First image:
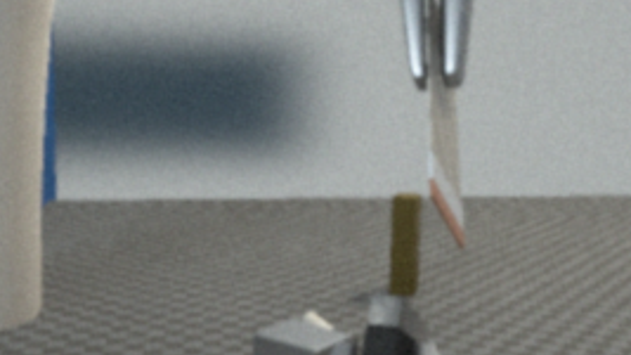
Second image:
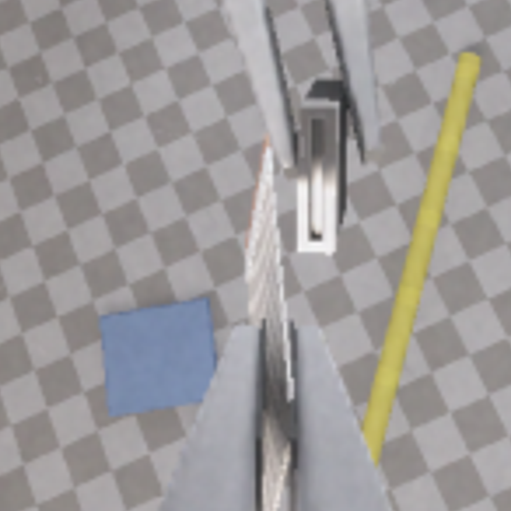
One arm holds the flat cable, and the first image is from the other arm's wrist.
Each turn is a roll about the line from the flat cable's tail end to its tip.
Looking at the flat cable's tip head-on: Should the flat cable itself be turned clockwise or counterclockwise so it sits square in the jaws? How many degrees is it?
9° clockwise
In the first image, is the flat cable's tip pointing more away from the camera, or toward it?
Toward
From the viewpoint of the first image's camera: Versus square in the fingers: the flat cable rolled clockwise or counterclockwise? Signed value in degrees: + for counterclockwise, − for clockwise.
9
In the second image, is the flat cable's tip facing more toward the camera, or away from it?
Away
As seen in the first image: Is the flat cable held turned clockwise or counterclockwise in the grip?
Counterclockwise
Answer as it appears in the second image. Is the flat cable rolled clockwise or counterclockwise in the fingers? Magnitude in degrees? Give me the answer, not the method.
9° clockwise
